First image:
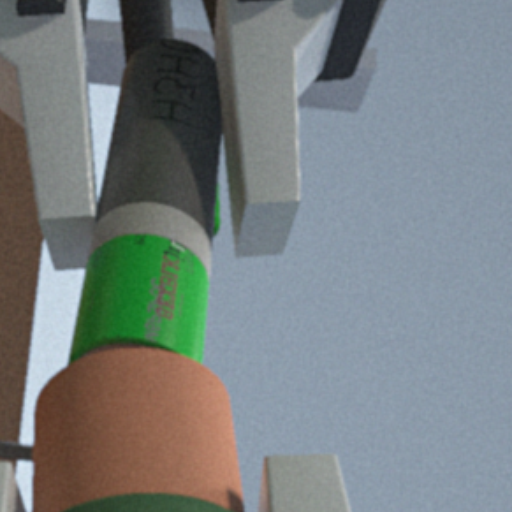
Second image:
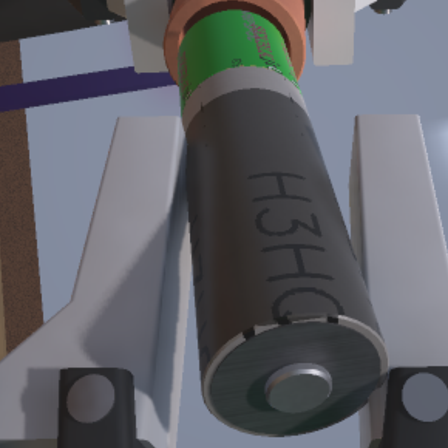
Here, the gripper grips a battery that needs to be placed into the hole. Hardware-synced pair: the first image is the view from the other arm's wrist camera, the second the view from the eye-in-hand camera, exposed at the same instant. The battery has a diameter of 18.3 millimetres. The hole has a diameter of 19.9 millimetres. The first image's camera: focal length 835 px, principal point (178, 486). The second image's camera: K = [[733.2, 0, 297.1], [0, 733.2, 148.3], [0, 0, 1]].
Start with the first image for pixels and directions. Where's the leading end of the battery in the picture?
(132, 383)
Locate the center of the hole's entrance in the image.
(132, 412)
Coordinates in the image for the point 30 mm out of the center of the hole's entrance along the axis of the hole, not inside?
(123, 253)
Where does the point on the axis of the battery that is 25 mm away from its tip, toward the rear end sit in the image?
(151, 251)
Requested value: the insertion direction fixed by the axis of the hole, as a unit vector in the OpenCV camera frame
[0.07, 0.84, -0.54]
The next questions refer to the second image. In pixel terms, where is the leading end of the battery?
(232, 59)
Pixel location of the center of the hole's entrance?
(234, 53)
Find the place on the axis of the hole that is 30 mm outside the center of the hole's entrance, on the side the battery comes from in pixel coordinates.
(221, 147)
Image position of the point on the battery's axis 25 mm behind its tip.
(249, 144)
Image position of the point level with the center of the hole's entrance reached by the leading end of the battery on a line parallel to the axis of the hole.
(234, 42)
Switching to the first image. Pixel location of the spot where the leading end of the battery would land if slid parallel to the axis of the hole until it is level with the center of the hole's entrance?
(134, 422)
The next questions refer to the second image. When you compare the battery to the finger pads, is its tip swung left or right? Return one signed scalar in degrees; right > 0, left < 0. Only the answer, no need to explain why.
-10
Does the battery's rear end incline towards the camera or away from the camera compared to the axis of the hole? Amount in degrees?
1° away
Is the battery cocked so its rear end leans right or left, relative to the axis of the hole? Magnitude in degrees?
9° right
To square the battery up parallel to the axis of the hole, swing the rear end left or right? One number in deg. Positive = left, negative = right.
+9
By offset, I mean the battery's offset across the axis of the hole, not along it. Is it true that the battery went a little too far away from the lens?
No
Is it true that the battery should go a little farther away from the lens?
Yes
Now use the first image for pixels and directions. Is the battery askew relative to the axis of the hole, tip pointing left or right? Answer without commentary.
left
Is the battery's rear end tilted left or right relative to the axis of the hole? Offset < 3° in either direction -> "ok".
right
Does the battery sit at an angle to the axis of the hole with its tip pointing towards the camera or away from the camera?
away
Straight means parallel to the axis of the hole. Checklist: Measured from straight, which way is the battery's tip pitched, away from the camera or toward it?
The tip is pitched 2° away from the camera.
